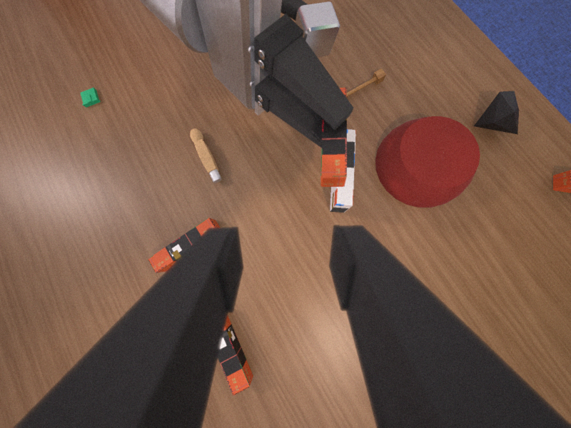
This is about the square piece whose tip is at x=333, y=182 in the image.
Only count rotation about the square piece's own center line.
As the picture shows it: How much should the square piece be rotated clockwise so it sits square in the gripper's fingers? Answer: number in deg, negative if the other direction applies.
+17

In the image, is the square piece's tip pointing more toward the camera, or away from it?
toward
